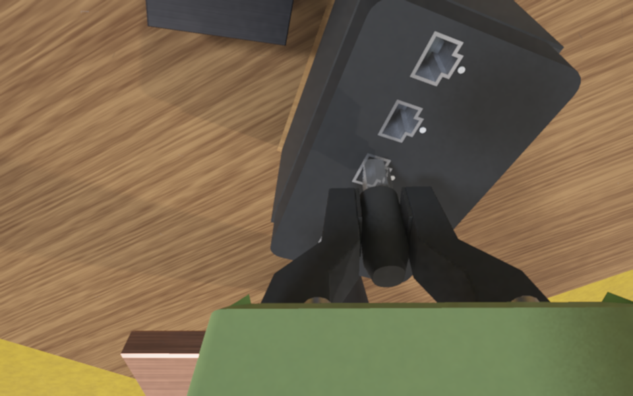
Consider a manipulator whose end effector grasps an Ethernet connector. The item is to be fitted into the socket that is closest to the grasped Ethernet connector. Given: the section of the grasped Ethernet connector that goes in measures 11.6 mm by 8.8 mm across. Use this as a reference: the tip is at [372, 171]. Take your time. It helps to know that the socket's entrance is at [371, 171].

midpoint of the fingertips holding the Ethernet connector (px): [378, 207]
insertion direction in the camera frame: [0.03, -0.69, 0.72]
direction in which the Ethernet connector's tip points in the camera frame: [0.00, -0.72, 0.70]
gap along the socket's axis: 4 mm
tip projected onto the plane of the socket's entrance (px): [371, 163]
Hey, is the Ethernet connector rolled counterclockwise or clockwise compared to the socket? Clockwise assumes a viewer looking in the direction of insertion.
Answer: counterclockwise
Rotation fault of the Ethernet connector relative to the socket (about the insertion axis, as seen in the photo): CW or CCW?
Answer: CCW
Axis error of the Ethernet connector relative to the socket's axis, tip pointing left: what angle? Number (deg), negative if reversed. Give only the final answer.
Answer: 1
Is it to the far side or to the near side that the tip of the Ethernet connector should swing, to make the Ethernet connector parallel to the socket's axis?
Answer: far side
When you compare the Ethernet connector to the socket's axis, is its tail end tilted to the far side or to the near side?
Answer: far side
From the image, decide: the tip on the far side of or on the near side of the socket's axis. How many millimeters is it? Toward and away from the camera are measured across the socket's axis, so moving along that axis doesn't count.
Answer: 4 mm to the near side
